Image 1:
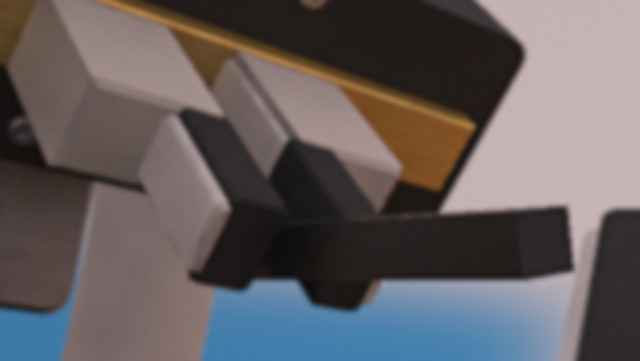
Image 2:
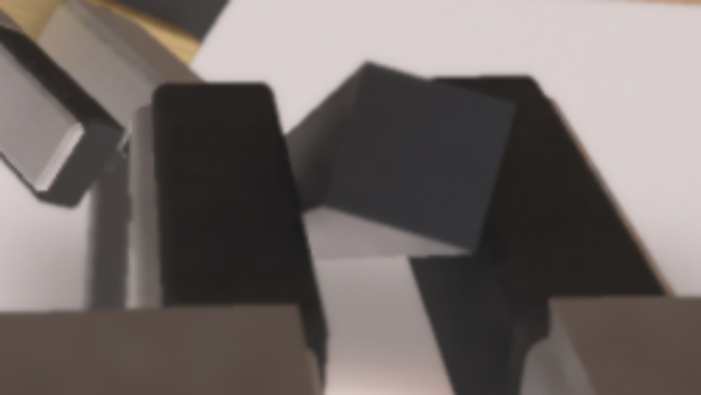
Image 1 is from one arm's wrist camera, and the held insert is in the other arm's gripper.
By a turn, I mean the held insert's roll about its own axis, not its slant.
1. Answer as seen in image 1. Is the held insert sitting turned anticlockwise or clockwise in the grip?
anticlockwise

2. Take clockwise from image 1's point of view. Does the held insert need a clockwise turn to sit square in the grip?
yes
